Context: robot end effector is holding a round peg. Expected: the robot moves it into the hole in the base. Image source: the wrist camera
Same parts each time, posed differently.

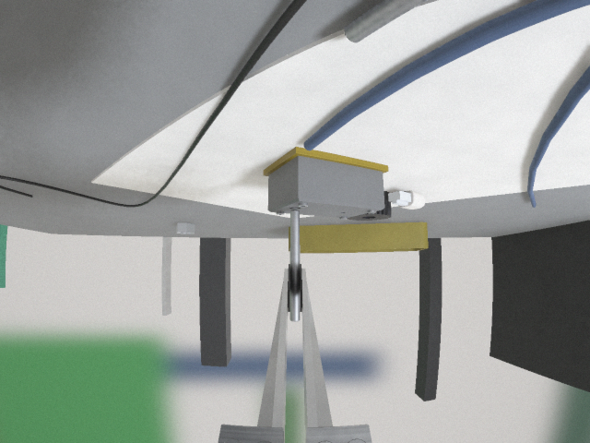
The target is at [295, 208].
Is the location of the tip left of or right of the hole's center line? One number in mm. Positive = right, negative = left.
-0.1
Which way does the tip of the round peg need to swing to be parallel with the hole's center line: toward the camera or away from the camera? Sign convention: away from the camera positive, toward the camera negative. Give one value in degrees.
0
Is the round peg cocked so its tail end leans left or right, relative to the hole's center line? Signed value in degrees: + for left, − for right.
0
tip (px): [294, 210]

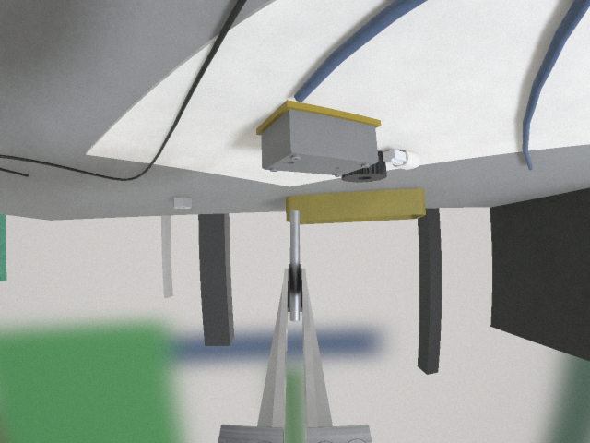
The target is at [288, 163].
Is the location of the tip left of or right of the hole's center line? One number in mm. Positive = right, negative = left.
2.6
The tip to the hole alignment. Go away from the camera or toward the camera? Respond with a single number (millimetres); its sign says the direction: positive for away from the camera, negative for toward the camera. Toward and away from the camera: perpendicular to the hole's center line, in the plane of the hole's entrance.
-1.5
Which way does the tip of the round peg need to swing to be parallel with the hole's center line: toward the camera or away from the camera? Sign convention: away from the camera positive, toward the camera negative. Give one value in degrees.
-4
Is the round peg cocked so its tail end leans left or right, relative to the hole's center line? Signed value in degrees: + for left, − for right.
2
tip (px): [294, 210]

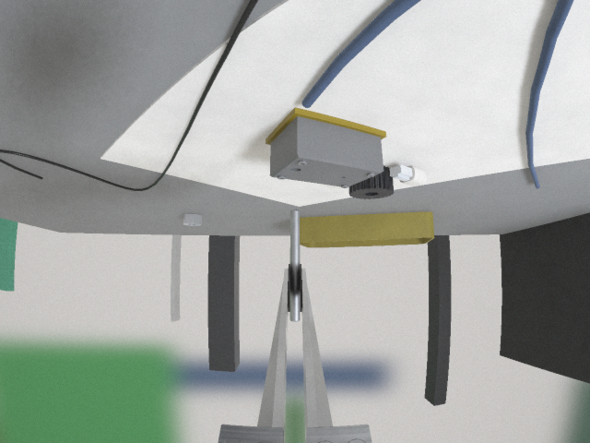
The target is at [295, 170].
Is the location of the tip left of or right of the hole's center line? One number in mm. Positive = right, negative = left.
-0.3
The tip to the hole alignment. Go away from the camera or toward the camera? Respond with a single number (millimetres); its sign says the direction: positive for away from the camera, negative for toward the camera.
1.8
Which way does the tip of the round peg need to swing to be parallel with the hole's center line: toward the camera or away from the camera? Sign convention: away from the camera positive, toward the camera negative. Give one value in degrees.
2
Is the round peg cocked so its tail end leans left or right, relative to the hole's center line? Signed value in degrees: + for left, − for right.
0
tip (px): [294, 210]

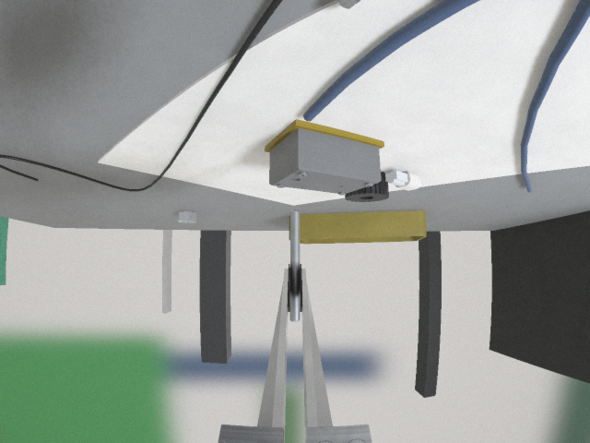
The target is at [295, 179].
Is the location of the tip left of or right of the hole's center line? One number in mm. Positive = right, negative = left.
-0.1
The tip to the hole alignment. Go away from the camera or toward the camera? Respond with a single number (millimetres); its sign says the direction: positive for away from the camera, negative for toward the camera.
3.7
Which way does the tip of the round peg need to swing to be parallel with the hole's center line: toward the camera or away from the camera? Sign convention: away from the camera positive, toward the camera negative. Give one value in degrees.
-5
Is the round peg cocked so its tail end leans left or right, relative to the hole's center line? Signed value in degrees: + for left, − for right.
0
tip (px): [295, 210]

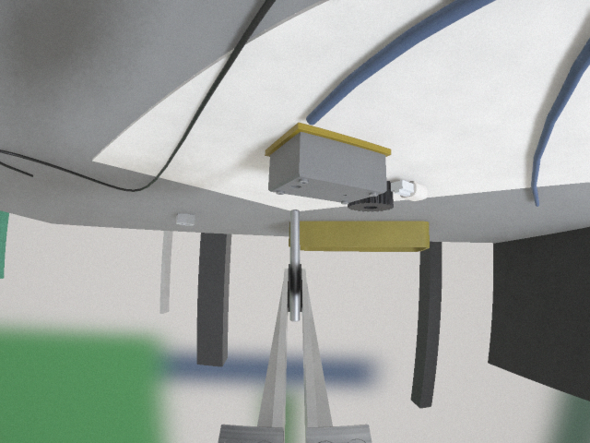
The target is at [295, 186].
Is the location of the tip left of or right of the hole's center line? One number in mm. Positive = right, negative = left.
0.1
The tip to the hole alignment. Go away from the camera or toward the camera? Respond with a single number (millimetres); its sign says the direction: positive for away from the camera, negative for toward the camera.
-3.2
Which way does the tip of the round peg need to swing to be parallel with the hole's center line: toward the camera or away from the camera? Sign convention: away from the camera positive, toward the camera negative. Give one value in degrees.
1
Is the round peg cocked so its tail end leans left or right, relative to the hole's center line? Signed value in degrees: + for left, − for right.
-2
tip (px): [294, 210]

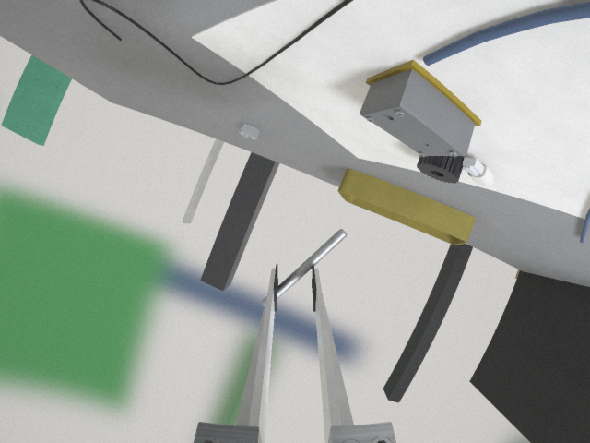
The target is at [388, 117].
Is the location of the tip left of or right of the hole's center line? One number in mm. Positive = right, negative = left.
0.1
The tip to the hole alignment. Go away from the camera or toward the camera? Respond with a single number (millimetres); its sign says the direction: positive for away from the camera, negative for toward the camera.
3.7
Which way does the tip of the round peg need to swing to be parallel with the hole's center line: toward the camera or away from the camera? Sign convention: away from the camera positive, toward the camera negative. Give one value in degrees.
6
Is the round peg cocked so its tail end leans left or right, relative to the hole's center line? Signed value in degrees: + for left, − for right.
24
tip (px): [344, 231]

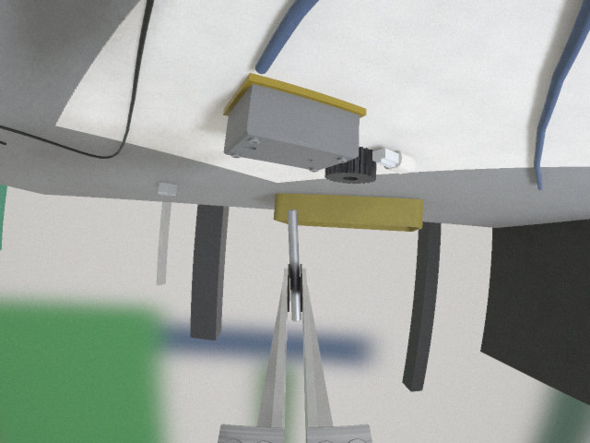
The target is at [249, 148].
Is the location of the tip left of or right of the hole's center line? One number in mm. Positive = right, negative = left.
23.6
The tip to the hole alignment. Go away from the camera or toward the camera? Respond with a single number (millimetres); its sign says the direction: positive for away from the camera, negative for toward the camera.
-24.3
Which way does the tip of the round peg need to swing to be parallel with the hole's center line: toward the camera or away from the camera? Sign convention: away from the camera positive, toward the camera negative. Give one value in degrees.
-1
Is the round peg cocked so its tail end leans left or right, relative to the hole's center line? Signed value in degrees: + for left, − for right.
-6
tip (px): [292, 209]
